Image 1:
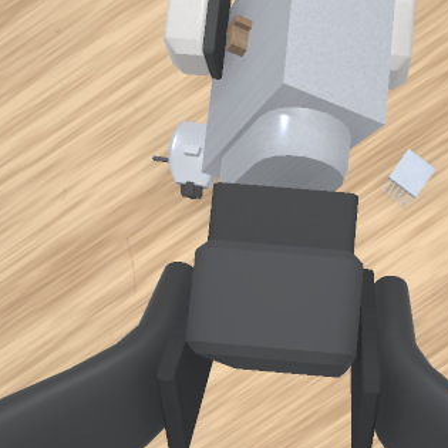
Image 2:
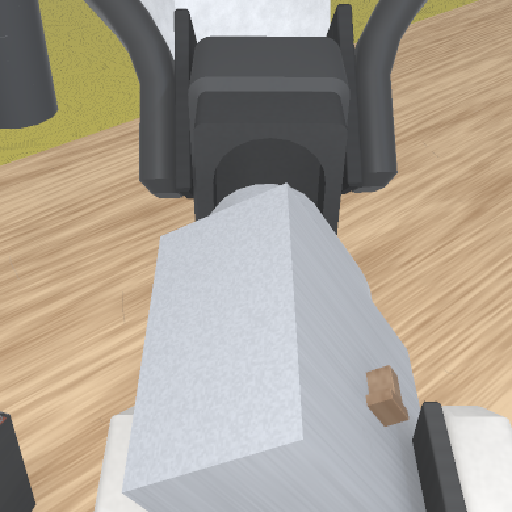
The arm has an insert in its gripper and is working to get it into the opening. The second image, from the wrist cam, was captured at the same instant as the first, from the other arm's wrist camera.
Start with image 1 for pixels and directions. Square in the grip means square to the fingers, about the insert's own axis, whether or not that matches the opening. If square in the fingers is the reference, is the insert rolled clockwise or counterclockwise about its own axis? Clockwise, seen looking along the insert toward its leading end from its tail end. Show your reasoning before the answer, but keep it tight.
Across its leading end, its midline runs from (238, 178) to (316, 202)
Square in the fingers, that would run from (235, 187) to (321, 194)
So it's rolled about 30° counterclockwise
Final answer: counterclockwise
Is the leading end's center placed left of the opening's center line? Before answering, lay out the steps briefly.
Leading end at (278, 191), opening at (292, 226)
Gap along the axis ≈ 6.2 mm
Pushed straight in, it lands at (275, 226)
Its miss has a component of 17.5 px left
Scale that way ≈ 5.9 px/mm
Offset = 17.5 / 5.9 = 3.0 mm
Final answer: yes
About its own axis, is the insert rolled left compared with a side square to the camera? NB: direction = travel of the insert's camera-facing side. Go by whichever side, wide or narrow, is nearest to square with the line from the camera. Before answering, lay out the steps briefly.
Across its leading end, its midline runs from (238, 178) to (316, 202)
Square to the camera, that would run from (235, 185) to (321, 196)
So it's rolled about 23° right
Final answer: no
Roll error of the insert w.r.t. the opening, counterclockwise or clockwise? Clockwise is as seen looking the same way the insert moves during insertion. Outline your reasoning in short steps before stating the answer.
Across its leading end, its midline runs from (238, 178) to (316, 202)
Matched to the opening, that would run from (235, 187) to (321, 194)
So it's rolled about 30° counterclockwise
Final answer: counterclockwise
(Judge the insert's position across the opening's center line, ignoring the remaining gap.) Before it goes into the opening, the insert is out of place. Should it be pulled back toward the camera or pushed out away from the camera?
Pulled back
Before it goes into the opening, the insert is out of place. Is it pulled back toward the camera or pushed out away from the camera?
Pushed out
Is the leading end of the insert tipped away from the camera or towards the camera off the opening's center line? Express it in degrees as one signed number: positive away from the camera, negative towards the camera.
-2
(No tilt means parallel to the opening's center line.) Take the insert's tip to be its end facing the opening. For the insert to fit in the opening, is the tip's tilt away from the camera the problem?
No
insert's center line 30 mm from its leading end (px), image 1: (294, 29)
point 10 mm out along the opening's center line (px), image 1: (298, 169)
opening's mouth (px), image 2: (268, 223)
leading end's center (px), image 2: (290, 256)
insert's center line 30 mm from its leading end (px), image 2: (304, 474)
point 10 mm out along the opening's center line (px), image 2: (269, 273)
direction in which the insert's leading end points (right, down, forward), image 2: [0.00, -0.59, 0.81]
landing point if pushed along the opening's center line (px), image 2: (288, 225)
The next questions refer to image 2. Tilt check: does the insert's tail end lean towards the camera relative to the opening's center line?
no
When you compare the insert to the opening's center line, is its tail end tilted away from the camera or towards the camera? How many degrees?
away, 2 deg
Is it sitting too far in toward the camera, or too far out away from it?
Too far out away from it
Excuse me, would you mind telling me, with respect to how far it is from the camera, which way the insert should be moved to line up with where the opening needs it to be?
Nearer the camera
